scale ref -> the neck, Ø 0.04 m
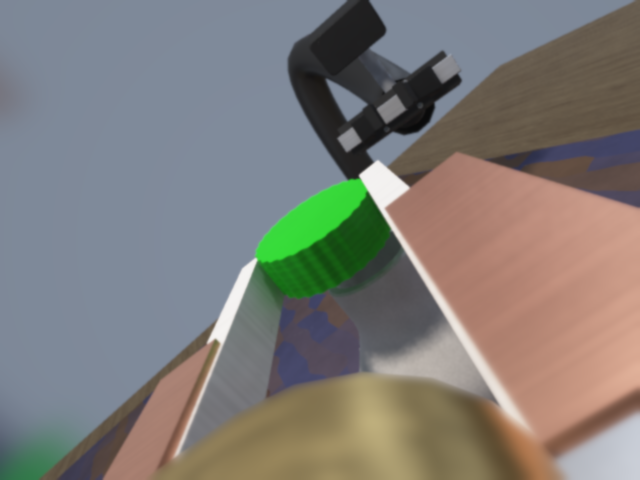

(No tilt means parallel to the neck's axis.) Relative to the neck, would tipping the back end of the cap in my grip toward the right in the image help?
No
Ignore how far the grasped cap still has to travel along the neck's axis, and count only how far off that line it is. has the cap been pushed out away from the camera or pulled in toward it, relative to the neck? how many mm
pulled in toward the camera, 7.3 mm
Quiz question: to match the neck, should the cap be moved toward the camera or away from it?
Away from it
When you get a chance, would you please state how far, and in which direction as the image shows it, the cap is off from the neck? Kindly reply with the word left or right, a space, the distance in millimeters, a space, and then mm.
left 8.6 mm
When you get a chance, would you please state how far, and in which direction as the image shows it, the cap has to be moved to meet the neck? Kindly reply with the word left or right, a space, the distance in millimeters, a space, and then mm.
right 8.6 mm
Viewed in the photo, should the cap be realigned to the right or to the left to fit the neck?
Right
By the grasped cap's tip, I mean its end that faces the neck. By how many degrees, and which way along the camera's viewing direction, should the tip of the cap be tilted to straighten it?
6.0° toward the camera
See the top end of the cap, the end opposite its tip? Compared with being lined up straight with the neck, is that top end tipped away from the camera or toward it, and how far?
Toward the camera, 6.0 degrees.
